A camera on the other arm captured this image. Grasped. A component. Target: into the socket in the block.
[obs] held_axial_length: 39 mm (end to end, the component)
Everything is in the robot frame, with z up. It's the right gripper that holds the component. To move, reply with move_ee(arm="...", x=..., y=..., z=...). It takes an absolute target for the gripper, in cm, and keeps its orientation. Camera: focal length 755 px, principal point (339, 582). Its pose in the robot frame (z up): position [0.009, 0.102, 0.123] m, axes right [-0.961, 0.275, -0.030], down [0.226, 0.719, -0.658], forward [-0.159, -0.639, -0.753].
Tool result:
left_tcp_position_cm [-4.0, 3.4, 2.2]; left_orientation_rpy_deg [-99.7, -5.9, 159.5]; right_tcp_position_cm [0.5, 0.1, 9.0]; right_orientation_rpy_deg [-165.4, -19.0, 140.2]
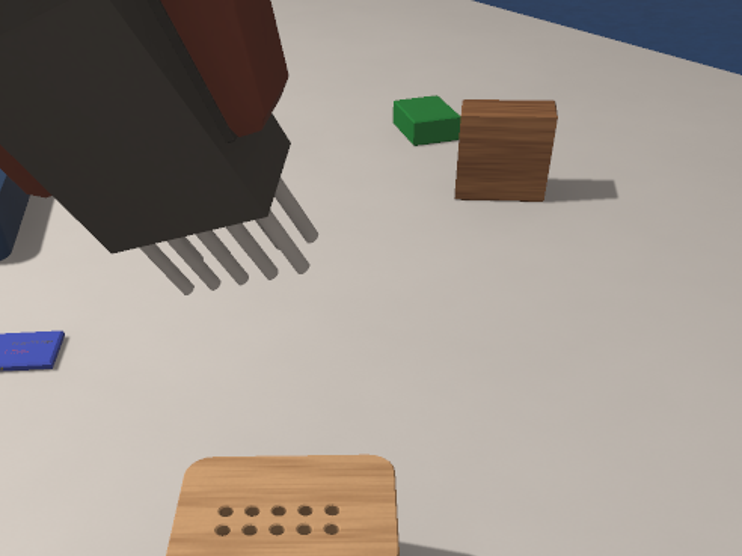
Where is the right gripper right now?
[0.5, 0.1, 9.0]
